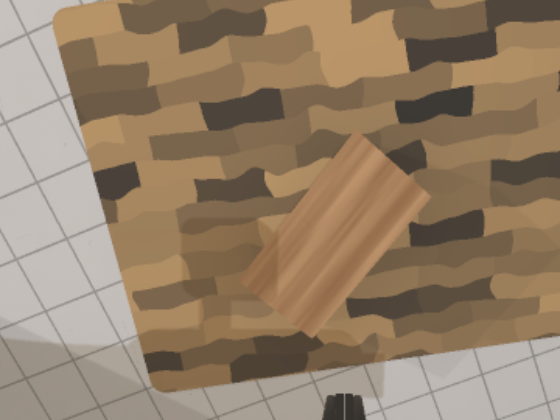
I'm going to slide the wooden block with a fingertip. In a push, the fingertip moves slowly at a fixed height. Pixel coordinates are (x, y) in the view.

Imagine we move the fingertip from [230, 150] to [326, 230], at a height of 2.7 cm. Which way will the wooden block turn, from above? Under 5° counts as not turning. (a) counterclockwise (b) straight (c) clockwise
b
